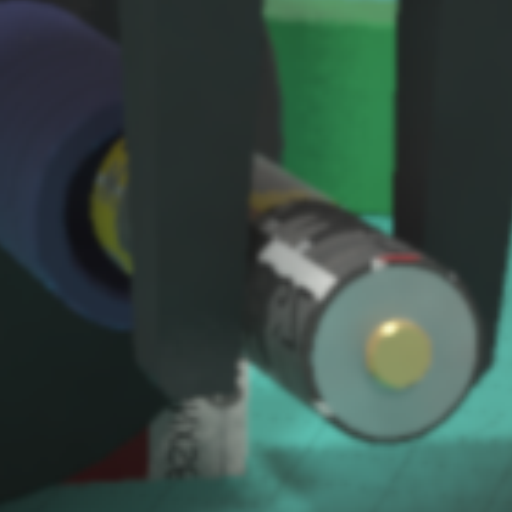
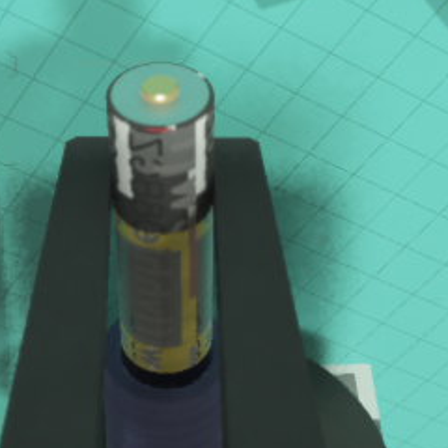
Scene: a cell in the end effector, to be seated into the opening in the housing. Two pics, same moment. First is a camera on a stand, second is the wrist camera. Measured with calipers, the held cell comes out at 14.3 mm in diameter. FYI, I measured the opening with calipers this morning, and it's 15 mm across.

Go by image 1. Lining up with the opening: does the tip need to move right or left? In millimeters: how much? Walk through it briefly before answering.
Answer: Tip at (171, 199), opening at (149, 212)
Gap along the axis ≈ 5.9 mm
Pushed straight in, it lands at (150, 183)
Its miss has a component of 0.6 px right
Scale that way ≈ 11.02 px/mm
Offset = 0.6 / 11.02 = 0.1 mm
=> Left, 0.1 mm
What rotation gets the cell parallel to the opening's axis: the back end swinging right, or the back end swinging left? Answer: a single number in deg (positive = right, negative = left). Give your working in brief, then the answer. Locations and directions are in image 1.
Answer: Tip at (171, 199)
50 mm back along its center line: (395, 351)
If it were straight, that would be at (384, 358)
The difference has a component of 10.2 px right
At about 12.81 px/mm, that's 10.2 / 12.81 = 0.8 mm
Its back end leans asin(0.8 / 50) = 1° that way, so its tip points left
=> -1
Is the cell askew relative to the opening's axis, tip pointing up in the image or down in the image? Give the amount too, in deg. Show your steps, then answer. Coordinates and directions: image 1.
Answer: Tip at (171, 199)
50 mm back along its center line: (395, 351)
If it were straight, that would be at (384, 358)
The difference has a component of 6.1 px up in the image
At about 13.22 px/mm, that's 6.1 / 13.22 = 0.5 mm
Its back end leans asin(0.5 / 50) = 1° that way, so its tip points down in the image
=> Down, 1 degree
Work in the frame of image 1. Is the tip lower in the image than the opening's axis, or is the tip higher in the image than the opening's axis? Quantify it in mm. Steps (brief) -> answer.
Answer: Tip at (171, 199), opening at (149, 212)
Gap along the axis ≈ 5.9 mm
Pushed straight in, it lands at (150, 183)
Its miss has a component of 28.4 px up in the image
Scale that way ≈ 11.27 px/mm
Offset = 28.4 / 11.27 = 2.5 mm
=> Higher, 2.5 mm
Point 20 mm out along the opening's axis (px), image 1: (224, 270)
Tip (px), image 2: (166, 337)
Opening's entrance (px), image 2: (166, 349)
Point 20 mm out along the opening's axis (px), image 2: (166, 264)
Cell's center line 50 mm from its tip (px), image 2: (160, 93)
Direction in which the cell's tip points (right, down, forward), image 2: [0.02, 0.75, 0.66]
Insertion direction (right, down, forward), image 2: [0.00, 0.76, 0.65]
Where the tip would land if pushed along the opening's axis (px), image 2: (166, 361)
